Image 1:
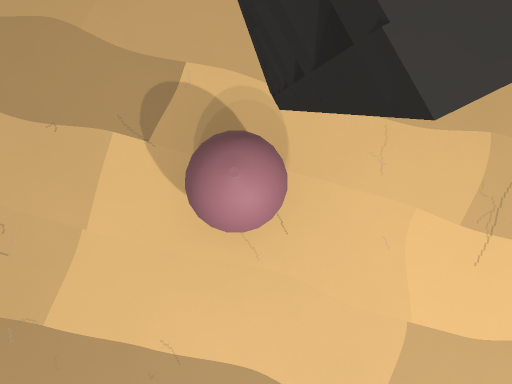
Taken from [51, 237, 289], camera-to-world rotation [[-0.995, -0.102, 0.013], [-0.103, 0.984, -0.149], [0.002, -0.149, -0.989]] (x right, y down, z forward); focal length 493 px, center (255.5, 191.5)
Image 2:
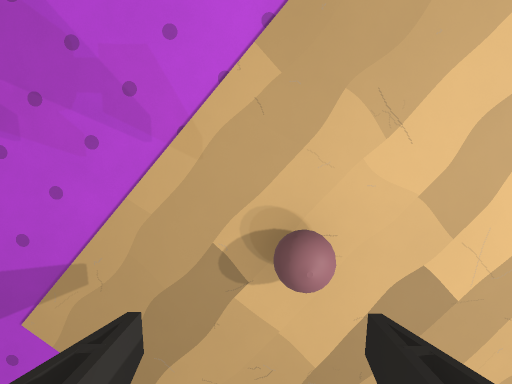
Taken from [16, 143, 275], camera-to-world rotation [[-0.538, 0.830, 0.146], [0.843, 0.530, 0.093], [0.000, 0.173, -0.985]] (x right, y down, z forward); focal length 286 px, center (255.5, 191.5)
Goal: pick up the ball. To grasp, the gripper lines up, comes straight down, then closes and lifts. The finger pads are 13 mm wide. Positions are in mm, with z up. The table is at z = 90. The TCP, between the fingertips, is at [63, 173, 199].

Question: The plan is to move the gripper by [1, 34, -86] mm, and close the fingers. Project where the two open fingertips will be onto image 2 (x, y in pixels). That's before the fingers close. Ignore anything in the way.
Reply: [246, 267] and [355, 268]

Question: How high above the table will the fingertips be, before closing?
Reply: 23 mm

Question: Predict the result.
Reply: It's held firmly, and lifts cleanly.

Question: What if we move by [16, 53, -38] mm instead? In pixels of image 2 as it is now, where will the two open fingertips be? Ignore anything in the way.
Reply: [261, 360] and [407, 361]

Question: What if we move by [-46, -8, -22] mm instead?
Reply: [212, 178] and [403, 179]

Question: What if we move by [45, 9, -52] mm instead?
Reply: [155, 341] and [287, 342]
